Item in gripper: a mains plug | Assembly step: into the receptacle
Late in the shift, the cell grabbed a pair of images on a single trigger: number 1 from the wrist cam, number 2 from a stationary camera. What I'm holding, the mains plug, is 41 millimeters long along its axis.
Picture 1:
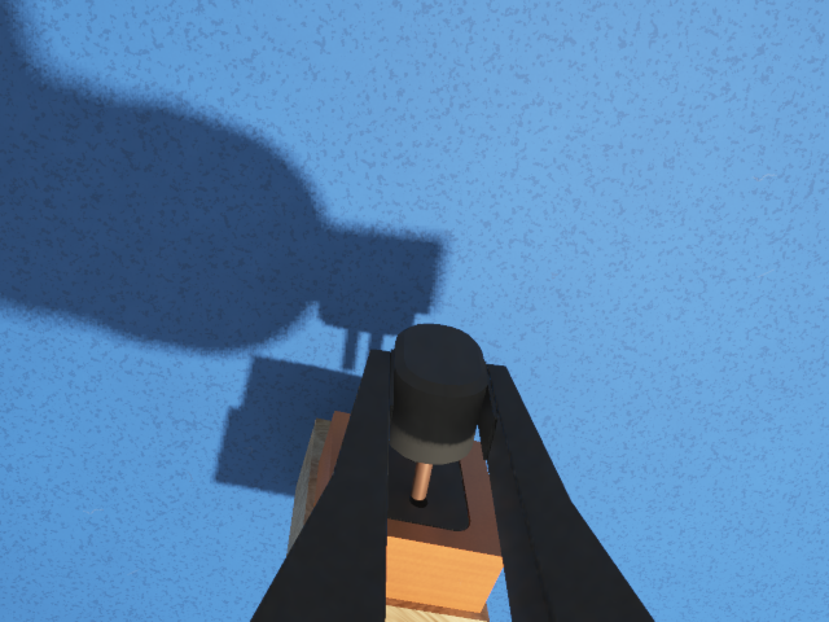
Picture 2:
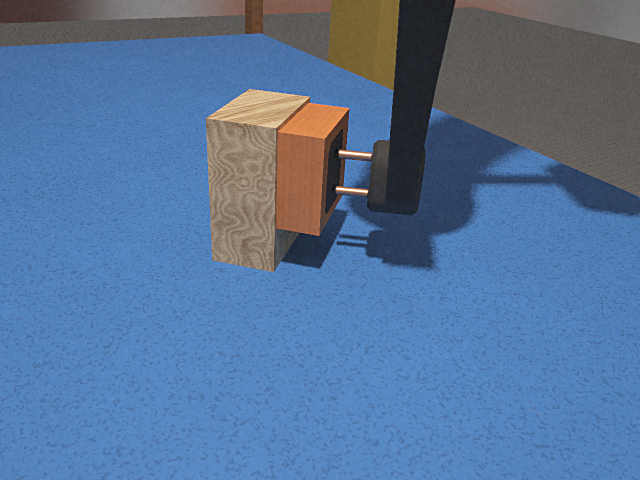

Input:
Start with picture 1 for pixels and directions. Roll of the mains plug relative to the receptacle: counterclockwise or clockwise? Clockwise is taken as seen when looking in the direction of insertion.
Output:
Clockwise
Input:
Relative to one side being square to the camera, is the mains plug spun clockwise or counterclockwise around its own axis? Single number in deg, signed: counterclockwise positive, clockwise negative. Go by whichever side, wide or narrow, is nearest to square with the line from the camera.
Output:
9
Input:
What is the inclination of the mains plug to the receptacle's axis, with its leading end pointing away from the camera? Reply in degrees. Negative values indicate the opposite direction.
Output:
2
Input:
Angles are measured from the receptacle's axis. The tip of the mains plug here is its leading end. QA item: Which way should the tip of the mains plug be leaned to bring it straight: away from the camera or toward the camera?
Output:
The tip should be leaned 2° toward the camera.
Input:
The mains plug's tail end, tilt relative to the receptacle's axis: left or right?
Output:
Left
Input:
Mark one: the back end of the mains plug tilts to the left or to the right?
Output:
left
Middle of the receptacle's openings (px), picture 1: [416, 477]
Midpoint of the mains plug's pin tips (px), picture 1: [417, 473]
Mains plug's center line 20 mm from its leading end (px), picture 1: [428, 417]
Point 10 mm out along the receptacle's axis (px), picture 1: [426, 451]
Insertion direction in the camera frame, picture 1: [-0.29, 0.86, 0.43]
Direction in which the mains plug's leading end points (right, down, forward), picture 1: [-0.16, 0.88, 0.44]
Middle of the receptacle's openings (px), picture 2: [334, 171]
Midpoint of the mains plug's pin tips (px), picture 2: [337, 172]
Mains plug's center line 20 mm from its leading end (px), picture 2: [377, 176]
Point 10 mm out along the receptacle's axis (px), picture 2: [354, 174]
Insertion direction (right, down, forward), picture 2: [-0.96, -0.17, 0.20]
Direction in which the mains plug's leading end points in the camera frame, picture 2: [-0.99, -0.11, 0.08]
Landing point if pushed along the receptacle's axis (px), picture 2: [334, 171]
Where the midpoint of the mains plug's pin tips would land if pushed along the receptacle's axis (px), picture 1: [415, 476]
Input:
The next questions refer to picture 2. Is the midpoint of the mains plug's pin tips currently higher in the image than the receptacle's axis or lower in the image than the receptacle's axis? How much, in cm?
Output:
0.0 cm
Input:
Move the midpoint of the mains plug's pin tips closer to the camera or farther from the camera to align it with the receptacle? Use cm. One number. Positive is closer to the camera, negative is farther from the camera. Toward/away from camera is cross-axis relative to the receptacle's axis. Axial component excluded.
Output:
0.0
